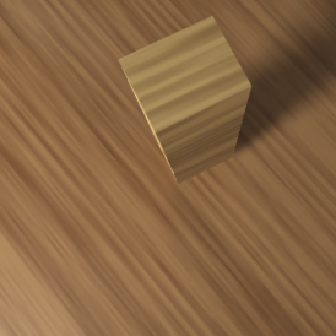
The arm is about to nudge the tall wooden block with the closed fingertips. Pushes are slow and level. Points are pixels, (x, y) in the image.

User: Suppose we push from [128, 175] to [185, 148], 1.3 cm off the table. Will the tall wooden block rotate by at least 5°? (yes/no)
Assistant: no
